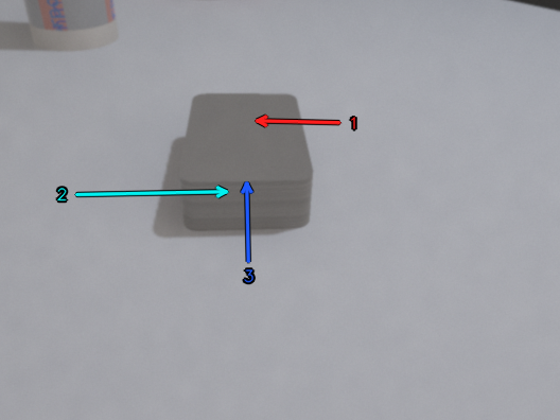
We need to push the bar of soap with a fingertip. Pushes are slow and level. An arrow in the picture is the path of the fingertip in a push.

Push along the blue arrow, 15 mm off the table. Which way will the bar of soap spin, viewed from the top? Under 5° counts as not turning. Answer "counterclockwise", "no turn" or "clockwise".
no turn
